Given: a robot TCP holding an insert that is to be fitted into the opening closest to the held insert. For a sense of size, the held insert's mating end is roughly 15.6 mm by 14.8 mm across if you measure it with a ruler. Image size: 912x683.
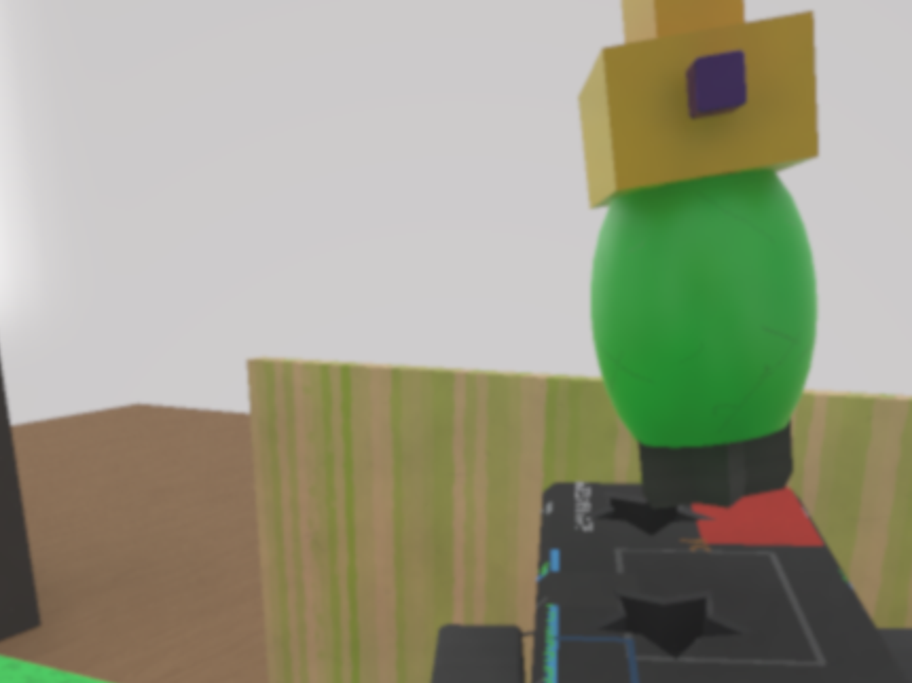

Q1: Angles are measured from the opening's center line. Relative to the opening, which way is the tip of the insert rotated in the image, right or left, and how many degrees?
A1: Right, 10 degrees

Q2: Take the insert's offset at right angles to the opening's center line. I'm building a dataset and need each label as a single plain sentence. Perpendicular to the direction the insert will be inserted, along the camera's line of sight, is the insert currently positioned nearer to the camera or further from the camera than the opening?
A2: It is positioned further from the camera.

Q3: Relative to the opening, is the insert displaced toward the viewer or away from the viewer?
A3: Away from the viewer

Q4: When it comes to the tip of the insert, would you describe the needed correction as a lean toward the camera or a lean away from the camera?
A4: Away

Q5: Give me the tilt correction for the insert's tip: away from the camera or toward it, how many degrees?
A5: Away from the camera, 6°

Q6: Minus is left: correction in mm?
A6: -3.6 mm
